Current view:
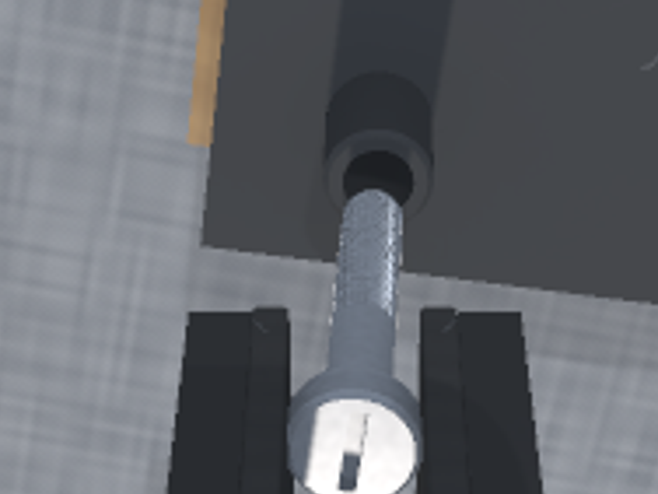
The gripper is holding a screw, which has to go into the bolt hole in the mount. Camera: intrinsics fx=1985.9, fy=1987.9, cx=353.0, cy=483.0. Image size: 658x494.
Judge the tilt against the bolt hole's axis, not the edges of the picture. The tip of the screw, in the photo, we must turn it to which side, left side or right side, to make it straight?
left
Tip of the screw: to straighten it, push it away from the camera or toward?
Toward
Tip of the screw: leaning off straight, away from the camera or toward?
Away
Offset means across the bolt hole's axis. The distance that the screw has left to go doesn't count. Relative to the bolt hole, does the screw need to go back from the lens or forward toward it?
Forward toward the lens, 2.3 mm.
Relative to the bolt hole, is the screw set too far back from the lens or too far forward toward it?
Too far back from the lens, 2.3 mm.
